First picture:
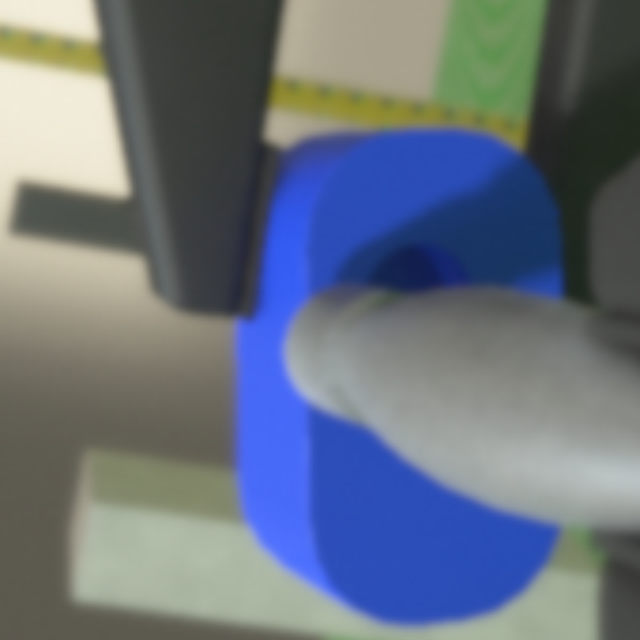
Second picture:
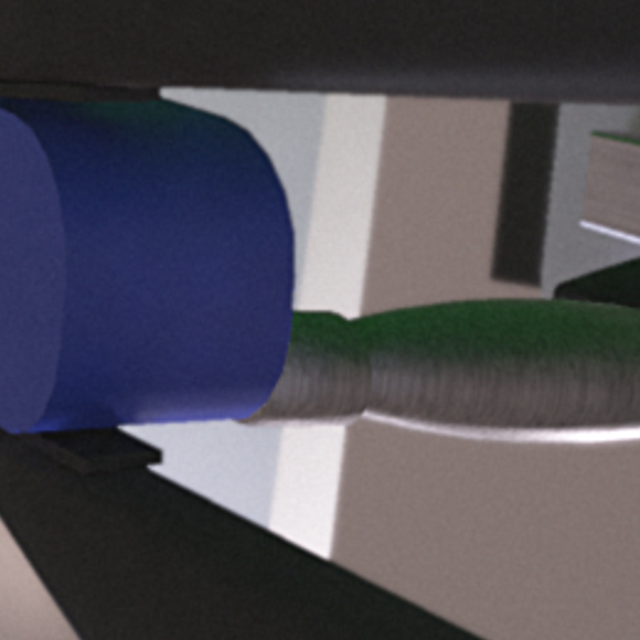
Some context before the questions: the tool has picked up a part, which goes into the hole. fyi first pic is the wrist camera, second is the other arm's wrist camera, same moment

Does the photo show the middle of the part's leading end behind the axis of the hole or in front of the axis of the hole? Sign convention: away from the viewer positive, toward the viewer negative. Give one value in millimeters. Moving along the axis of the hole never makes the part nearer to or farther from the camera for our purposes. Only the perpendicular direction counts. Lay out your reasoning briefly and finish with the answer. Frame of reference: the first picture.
The first picture: tip at (343, 347), hole at (419, 305)
The second picture: tip at (236, 366), hole at (177, 265)
Let g be the gap along the axis, d the offset away from the first picture's camera, and s the offset downward in the first picture
s ≈ 4.2 mm
In the first picture it looks -4.6 mm out along the axis: 0.41 g + 0.91 d - 0.03 s = -4.6
In the second picture it looks 3.7 mm out along the axis: 0.85 g + 0.03 d - 0.52 s = 3.7
Solving: g = 7.2 mm, d = -8.2 mm
=> -8.2
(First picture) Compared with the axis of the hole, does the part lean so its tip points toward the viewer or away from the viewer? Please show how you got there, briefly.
If it were straight, the part would be seen about 22° from end-on
It's seen about 19° from end-on
Its rear end leans 22 - 19 = 3° toward the viewer, so its tip points away from the viewer
=> away
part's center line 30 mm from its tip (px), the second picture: (553, 369)
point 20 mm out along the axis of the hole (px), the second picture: (407, 259)
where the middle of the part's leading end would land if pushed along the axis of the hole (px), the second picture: (153, 370)
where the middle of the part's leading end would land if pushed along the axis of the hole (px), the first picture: (308, 337)
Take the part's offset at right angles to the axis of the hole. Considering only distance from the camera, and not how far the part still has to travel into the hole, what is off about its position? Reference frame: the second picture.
It is too far from the camera
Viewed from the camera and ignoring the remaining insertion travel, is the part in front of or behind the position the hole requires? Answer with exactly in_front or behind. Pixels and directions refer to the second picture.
behind
